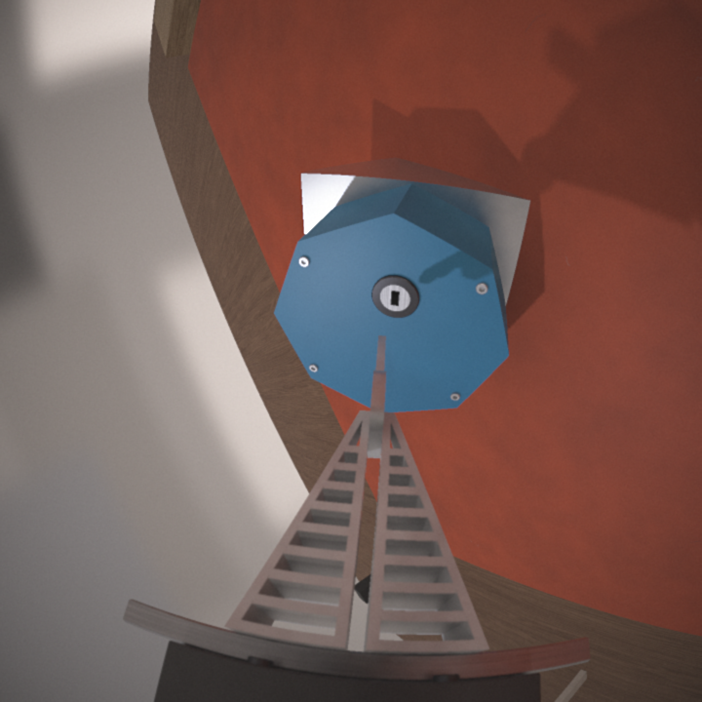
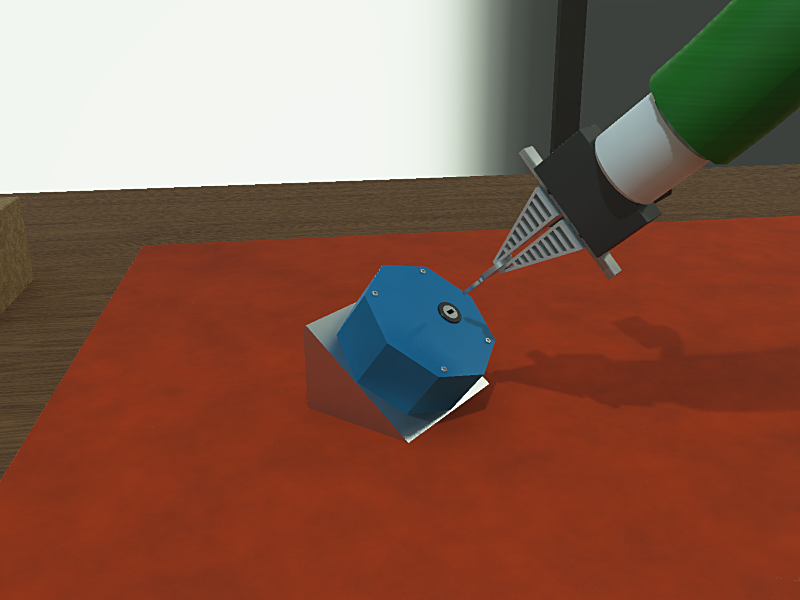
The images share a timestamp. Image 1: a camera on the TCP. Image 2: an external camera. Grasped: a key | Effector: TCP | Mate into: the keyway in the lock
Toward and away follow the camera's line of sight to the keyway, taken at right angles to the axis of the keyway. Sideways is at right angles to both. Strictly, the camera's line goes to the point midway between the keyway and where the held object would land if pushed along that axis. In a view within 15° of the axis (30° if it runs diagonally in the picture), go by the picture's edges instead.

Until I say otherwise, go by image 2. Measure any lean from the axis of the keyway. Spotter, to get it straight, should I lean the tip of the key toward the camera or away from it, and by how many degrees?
Toward the camera, 3°
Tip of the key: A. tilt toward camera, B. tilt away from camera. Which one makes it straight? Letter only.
A
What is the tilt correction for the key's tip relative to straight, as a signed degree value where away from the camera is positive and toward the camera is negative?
-3°
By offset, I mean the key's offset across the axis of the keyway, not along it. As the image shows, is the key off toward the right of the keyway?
No
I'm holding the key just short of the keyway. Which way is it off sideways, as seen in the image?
Left.
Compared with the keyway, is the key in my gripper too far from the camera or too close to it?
It's too close to the camera.
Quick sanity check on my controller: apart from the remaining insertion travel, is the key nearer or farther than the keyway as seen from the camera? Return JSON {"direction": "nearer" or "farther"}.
{"direction": "nearer"}
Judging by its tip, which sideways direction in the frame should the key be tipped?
Right
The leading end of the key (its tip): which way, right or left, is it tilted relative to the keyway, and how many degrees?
Left, 10°
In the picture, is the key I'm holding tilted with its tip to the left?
Yes
